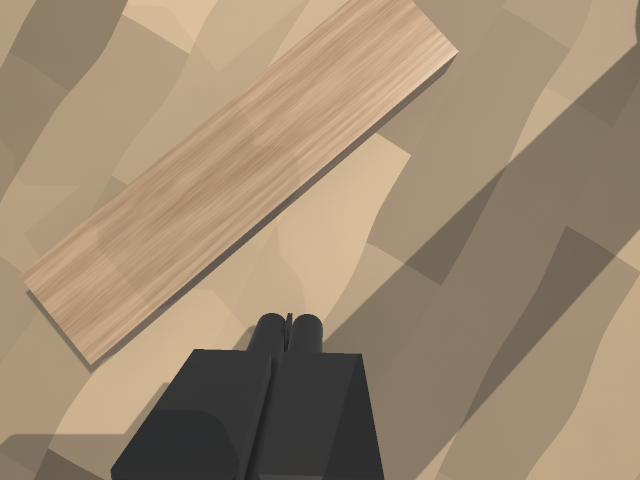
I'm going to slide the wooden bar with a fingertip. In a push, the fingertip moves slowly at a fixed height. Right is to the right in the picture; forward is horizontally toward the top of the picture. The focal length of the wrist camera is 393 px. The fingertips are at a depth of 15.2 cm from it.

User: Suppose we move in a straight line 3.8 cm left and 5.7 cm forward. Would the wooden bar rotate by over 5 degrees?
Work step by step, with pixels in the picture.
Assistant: The push goes from (289, 341) to (195, 196).
In the picture, it goes mostly up.
The center of mass is at (245, 167).
The push's line passes left of the center of mass.
Pushing up, left of the center of mass, turns it clockwise.
Answer: Yes.

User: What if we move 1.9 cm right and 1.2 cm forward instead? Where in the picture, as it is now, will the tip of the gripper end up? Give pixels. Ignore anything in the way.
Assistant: (337, 311)

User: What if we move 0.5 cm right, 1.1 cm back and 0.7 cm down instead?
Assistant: (304, 365)
